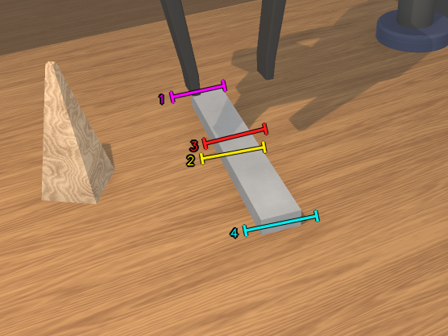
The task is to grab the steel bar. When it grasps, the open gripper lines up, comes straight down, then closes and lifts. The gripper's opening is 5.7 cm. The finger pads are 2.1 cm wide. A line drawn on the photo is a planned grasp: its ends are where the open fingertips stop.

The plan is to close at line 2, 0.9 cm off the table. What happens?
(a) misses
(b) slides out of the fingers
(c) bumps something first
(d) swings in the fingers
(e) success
e
